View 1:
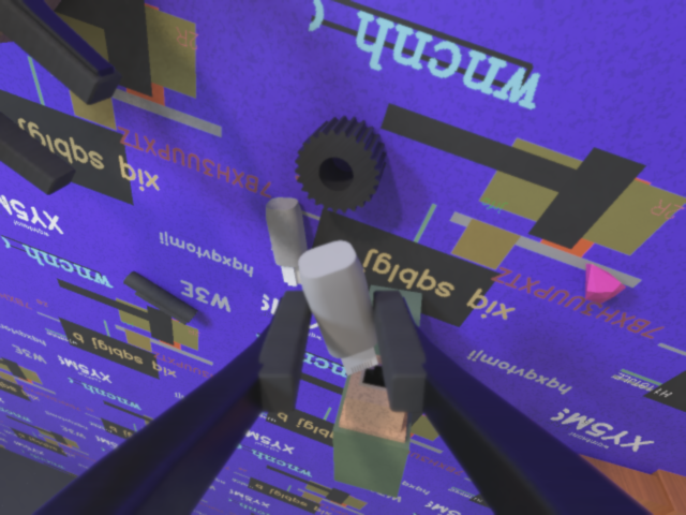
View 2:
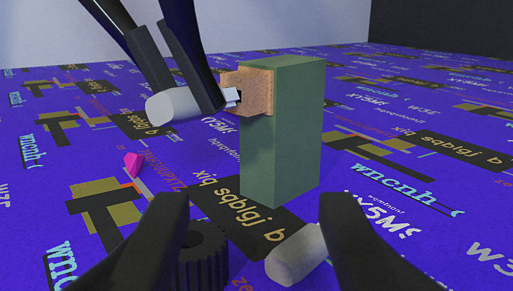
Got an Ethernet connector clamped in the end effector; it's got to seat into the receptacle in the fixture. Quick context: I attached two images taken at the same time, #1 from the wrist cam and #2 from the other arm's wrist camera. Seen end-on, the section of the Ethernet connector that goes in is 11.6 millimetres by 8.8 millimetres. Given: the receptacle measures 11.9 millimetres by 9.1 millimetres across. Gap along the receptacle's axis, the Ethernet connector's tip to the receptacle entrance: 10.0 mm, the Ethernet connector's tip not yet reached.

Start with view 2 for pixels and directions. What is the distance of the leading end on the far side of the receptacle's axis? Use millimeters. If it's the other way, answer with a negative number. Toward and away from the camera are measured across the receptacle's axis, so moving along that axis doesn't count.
-7.6
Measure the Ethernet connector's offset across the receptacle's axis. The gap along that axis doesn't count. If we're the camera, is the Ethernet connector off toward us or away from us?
toward us
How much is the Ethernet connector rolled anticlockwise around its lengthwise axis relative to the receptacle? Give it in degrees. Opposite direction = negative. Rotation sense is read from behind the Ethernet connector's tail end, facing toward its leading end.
29
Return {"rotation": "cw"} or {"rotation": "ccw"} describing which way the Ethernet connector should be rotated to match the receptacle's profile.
{"rotation": "cw"}
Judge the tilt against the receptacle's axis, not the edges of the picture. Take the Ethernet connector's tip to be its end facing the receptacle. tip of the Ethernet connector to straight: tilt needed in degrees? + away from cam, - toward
-13°
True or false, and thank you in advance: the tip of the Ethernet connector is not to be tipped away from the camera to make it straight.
True
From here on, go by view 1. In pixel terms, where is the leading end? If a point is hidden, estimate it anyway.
x=360, y=362
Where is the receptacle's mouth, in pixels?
x=379, y=378
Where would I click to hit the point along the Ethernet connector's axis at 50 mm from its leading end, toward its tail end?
x=327, y=260
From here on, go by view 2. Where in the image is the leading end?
x=229, y=97
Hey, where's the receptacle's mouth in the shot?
x=233, y=95
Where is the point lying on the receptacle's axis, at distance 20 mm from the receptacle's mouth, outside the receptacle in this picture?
x=205, y=101
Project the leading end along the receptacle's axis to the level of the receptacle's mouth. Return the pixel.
x=243, y=93
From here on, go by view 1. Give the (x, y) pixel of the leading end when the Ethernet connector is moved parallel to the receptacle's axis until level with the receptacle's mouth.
x=359, y=378
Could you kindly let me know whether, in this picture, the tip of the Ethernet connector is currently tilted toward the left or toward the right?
The tip is tilted toward the right.
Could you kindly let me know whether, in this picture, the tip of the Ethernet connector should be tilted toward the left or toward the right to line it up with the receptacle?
The tip should be tilted toward the left.
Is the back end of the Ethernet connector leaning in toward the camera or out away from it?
toward
